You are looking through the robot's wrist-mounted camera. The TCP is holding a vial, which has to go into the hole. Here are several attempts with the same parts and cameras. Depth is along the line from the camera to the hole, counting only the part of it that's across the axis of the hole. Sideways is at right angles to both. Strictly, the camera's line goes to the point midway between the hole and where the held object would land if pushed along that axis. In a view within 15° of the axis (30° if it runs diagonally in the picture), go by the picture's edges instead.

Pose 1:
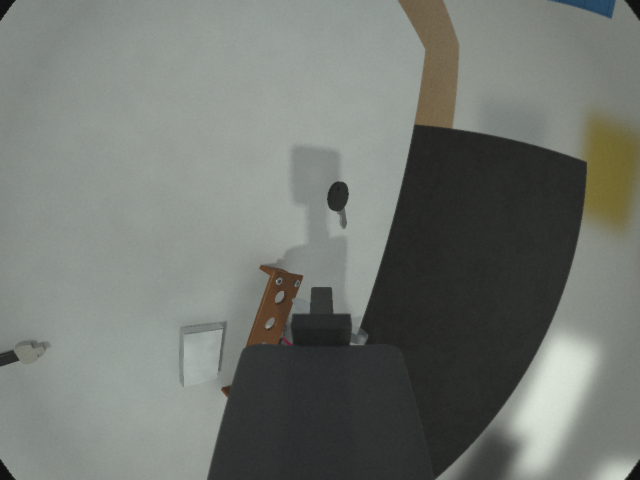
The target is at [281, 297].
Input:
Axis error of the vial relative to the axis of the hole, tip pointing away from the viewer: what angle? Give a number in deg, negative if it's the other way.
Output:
0.0
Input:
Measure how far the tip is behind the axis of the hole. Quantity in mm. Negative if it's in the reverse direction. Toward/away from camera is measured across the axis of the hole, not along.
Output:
-2.3
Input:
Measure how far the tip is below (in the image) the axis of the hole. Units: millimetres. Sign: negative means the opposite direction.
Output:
-3.0

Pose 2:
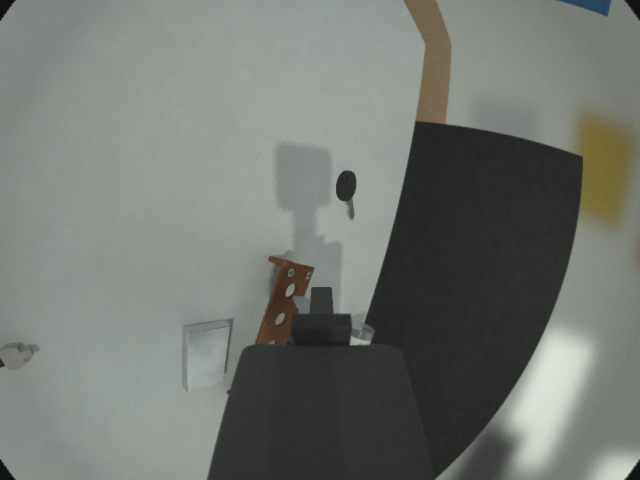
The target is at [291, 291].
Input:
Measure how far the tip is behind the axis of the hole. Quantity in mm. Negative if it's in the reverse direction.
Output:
2.9
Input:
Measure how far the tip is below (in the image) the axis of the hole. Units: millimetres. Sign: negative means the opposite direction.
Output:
2.7

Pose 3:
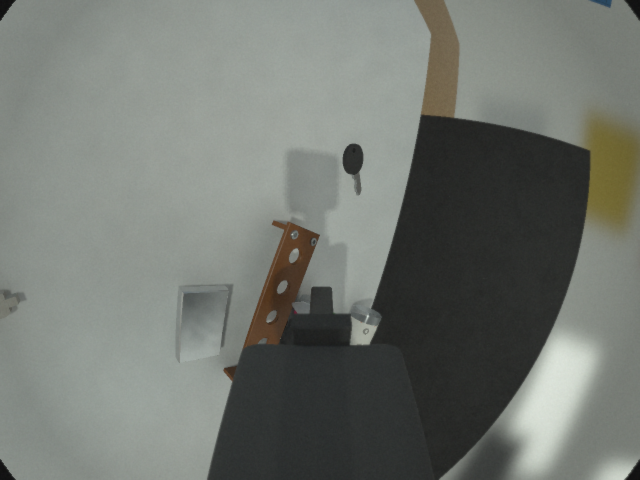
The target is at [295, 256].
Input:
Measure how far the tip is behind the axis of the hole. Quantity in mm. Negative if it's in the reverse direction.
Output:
17.2
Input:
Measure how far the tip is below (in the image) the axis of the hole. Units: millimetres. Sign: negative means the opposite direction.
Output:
25.7

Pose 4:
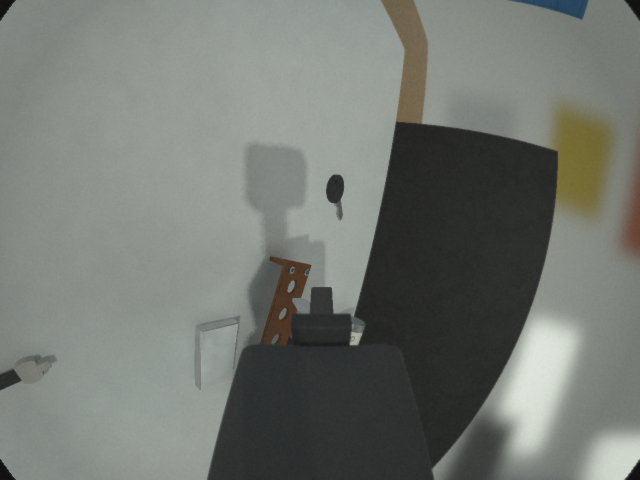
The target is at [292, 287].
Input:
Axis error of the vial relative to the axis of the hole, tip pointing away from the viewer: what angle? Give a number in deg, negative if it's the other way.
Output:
4.9
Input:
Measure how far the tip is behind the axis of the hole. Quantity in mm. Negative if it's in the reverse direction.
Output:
-6.6
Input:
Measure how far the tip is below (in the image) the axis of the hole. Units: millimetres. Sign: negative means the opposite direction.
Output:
6.9

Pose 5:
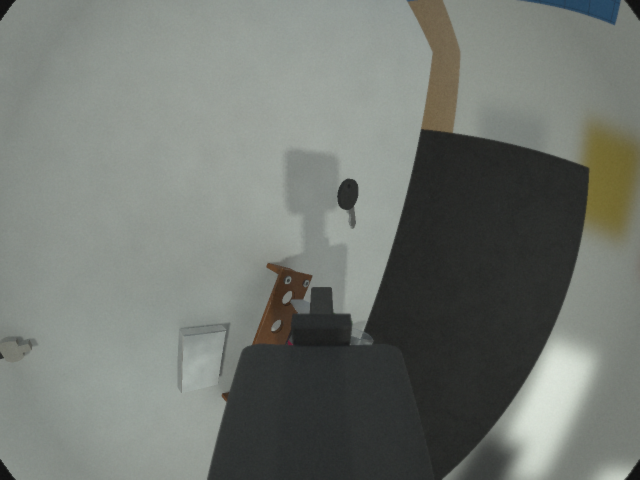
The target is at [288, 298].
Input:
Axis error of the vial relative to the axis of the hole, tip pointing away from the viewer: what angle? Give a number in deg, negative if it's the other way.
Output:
-2.6
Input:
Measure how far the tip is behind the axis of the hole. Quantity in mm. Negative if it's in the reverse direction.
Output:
2.4
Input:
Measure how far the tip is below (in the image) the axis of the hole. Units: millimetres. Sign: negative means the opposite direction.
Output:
0.6

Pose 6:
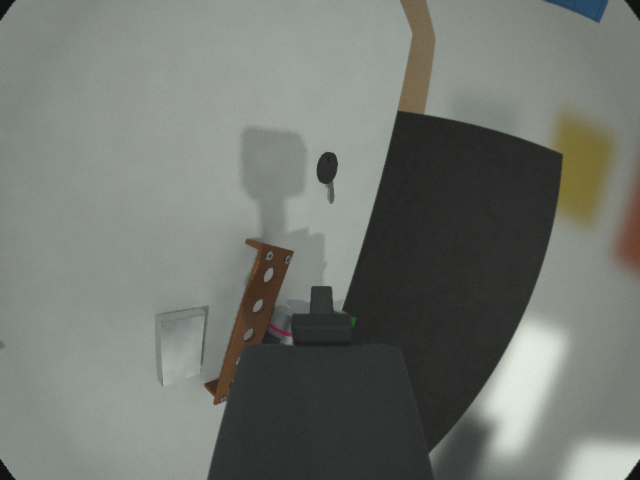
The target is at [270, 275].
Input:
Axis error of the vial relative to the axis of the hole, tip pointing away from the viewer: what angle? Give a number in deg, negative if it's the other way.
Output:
-19.2
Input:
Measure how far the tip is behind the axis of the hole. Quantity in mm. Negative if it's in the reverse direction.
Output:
9.7
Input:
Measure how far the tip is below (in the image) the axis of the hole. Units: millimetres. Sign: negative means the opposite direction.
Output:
8.1

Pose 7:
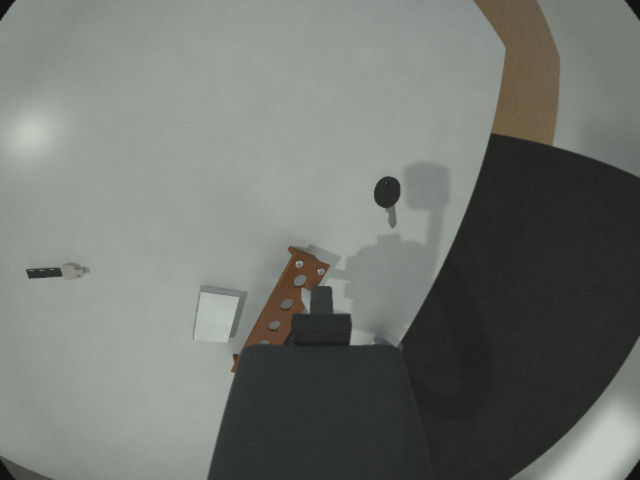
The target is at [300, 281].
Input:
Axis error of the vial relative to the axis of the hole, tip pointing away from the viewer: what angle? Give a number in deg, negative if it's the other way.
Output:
-6.5
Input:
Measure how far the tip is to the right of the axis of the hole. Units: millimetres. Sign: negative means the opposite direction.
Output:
-1.6

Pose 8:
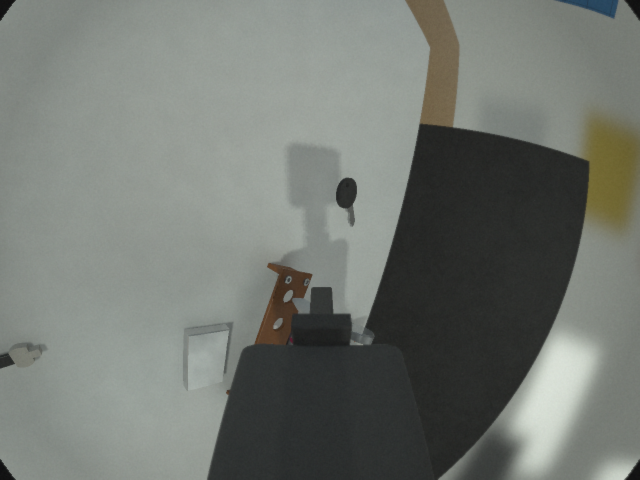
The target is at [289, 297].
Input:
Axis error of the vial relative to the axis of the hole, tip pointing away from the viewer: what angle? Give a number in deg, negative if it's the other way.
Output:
0.0
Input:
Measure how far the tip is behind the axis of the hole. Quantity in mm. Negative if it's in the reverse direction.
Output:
0.0
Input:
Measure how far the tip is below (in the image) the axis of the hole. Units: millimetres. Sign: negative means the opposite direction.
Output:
0.0
